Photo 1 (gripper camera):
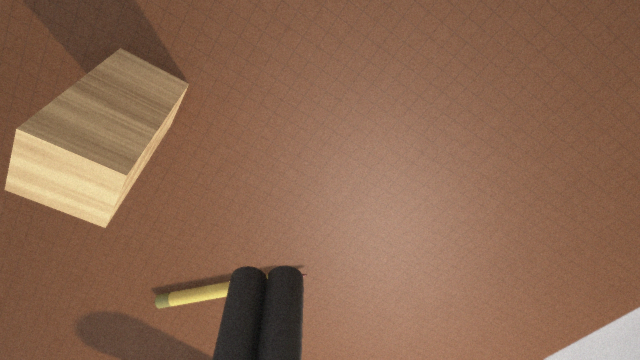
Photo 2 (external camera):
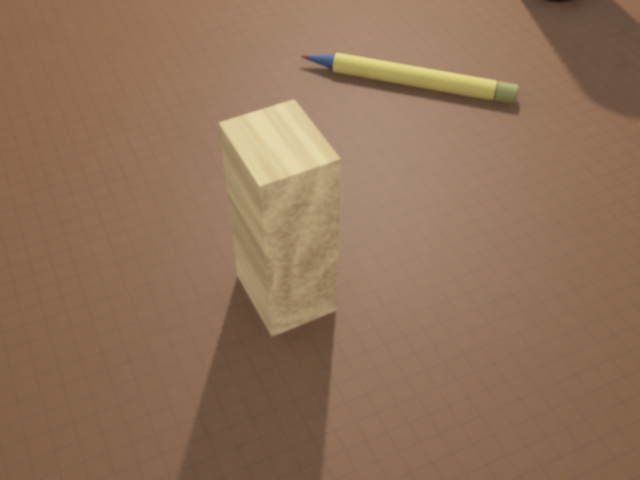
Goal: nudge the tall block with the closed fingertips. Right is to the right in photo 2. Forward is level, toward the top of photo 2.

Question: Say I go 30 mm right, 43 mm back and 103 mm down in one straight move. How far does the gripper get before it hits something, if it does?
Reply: About 95 mm
